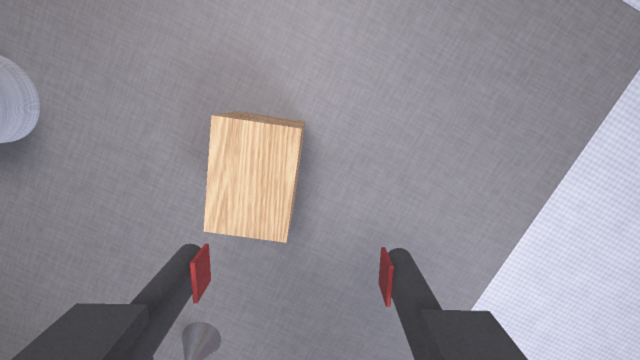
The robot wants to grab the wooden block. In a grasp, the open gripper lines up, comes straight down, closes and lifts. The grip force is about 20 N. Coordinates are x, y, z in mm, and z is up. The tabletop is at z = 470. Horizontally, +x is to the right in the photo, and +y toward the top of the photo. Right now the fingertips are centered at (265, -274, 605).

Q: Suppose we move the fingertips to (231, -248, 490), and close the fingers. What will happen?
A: It's held firmly, and lifts cleanly.

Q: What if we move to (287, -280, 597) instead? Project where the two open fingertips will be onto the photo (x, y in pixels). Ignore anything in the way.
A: (256, 264) and (416, 267)

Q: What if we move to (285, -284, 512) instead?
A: (273, 216) and (383, 218)

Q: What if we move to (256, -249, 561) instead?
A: (216, 191) and (355, 194)

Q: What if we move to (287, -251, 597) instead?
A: (254, 214) and (421, 218)

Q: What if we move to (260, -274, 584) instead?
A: (214, 243) and (365, 246)

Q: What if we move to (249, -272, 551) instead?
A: (212, 219) and (342, 222)

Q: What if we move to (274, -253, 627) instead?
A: (212, 242) and (411, 246)
